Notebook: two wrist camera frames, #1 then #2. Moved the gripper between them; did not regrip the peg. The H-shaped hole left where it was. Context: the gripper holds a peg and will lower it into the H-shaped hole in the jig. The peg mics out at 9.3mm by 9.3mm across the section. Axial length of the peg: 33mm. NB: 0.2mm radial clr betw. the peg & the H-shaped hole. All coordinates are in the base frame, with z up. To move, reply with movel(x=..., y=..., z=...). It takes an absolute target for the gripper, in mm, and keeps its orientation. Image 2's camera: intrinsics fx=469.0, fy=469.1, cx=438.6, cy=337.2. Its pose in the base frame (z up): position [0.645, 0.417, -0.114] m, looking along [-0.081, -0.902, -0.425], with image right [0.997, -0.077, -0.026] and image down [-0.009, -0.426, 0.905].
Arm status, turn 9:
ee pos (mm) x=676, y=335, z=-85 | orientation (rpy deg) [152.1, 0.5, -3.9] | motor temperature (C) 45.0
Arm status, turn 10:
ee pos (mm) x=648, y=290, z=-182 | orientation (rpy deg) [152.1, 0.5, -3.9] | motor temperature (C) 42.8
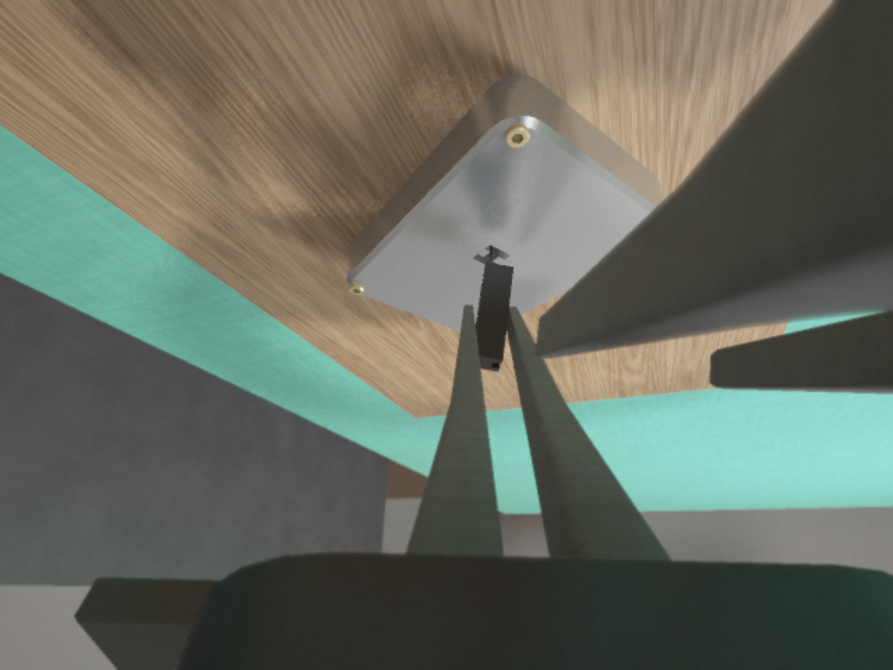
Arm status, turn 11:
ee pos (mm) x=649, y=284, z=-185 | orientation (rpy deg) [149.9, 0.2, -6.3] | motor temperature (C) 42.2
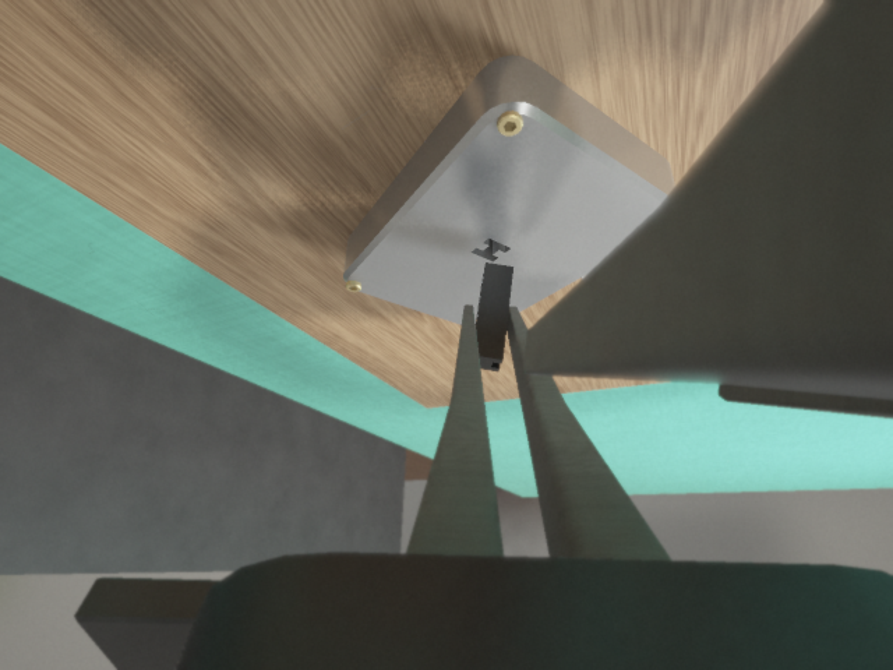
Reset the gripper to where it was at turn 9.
movel(x=676, y=335, z=-85)
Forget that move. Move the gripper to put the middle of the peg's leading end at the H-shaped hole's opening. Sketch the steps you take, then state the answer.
Now at x=649, y=284, z=-185
Move by x=-2, y=2, z=-8
x: 649 - 2 = 647
y: 284 + 2 = 286
z: -185 - 8 = -193
So: movel(x=647, y=286, z=-193)
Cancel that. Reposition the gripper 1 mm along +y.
movel(x=649, y=285, z=-185)
